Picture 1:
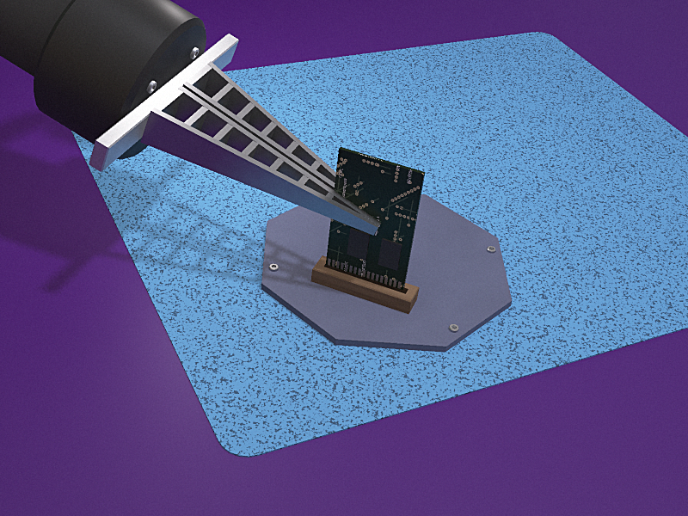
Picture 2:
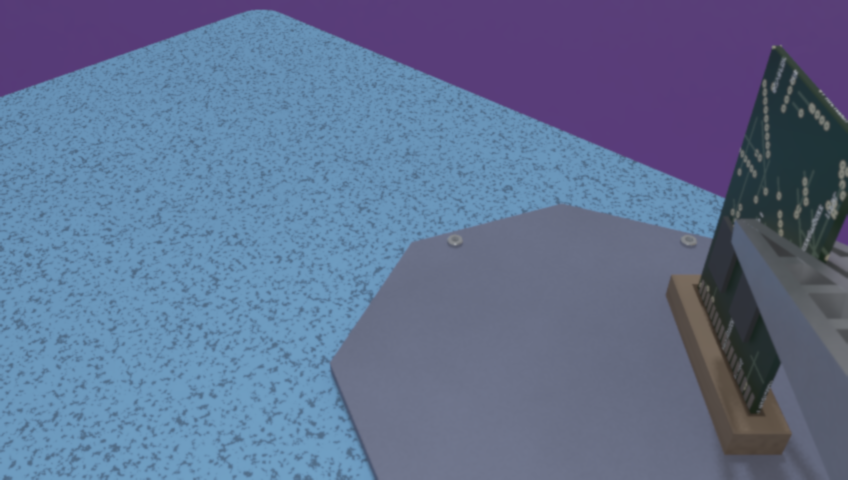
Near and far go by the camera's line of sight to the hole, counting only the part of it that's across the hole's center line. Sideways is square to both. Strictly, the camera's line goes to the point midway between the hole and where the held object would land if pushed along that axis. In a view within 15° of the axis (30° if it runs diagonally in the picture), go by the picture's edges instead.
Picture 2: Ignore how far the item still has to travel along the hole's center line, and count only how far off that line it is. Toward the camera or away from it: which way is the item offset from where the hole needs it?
Toward
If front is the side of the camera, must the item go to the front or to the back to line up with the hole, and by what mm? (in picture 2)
To the back, 1 mm.
